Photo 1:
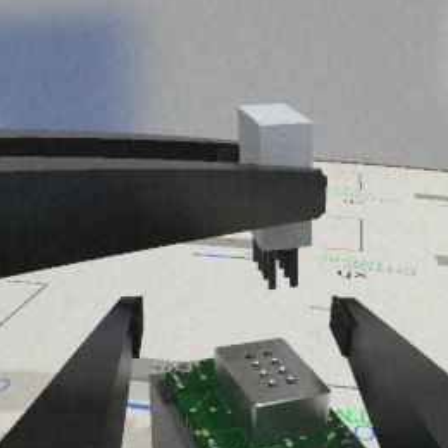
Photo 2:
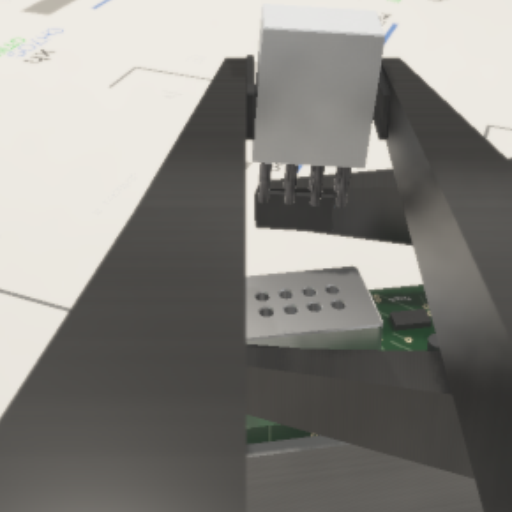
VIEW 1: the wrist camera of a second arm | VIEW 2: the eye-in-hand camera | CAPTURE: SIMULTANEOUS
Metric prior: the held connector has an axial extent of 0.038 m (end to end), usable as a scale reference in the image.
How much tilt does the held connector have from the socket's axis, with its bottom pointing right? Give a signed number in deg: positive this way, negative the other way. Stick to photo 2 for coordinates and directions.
-4

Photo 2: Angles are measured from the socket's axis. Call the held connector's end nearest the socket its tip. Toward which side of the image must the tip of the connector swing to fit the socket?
Right

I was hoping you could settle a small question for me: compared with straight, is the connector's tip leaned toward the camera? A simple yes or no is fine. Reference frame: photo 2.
No

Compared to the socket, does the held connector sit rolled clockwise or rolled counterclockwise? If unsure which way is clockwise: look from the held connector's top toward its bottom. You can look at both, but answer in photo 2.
clockwise

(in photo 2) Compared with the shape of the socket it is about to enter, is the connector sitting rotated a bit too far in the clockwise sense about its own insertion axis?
Yes

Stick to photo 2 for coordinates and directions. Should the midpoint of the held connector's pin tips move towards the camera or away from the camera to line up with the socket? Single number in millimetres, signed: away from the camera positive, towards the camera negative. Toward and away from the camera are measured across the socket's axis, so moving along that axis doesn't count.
0
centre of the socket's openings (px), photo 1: (269,367)
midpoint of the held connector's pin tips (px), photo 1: (274,272)
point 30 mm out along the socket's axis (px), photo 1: (275,255)
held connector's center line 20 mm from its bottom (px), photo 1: (274,192)
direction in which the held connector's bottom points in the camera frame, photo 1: [0.06, 0.88, 0.48]
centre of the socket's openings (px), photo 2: (300,300)
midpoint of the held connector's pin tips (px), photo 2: (301,195)
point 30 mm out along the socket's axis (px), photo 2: (304,176)
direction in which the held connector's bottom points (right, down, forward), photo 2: [-0.07, 0.89, 0.45]
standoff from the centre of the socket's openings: 26 mm
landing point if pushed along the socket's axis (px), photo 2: (298,299)
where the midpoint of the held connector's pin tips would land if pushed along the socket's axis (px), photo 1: (270,367)

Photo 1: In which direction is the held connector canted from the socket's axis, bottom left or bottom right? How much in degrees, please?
2 degrees right

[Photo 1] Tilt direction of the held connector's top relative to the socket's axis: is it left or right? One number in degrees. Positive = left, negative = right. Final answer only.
2
